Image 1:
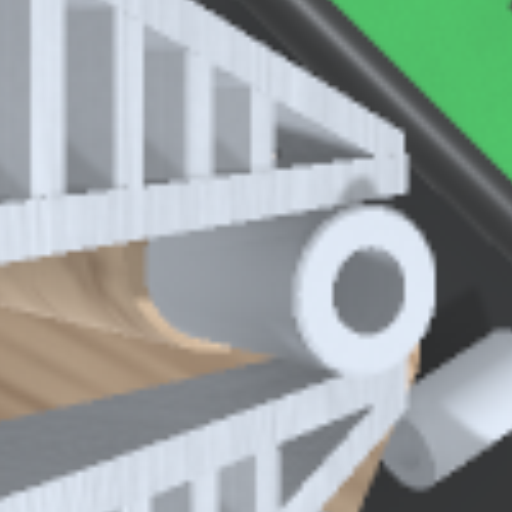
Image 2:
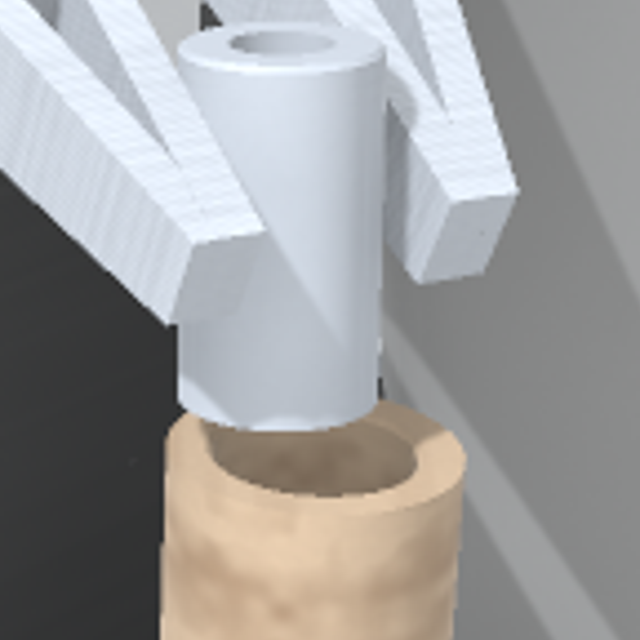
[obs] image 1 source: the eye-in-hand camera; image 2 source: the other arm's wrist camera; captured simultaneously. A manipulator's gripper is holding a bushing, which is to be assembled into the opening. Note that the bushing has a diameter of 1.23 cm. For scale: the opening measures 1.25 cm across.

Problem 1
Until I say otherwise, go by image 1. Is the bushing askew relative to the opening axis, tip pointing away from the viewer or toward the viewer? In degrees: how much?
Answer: 3 deg away
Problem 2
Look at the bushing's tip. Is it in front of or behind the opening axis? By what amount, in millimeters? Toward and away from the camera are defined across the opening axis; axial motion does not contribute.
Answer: 2.2 mm in front
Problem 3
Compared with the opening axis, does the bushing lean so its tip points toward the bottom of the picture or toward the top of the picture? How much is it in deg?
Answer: 1 deg up
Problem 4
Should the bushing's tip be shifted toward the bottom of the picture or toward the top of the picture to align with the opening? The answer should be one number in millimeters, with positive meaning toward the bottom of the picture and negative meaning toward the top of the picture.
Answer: -1.8
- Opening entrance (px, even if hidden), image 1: [218, 241]
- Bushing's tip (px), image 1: [212, 263]
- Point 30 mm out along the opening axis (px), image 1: [456, 273]
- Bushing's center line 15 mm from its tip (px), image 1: [314, 281]
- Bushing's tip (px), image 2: [276, 394]
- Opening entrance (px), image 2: [314, 448]
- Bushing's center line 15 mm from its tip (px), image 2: [279, 160]
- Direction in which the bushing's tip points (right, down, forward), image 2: [0.03, 0.95, 0.30]
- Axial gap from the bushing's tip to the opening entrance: 2.8 mm
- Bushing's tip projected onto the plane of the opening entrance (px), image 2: [274, 436]
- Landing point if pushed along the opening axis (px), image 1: [193, 260]
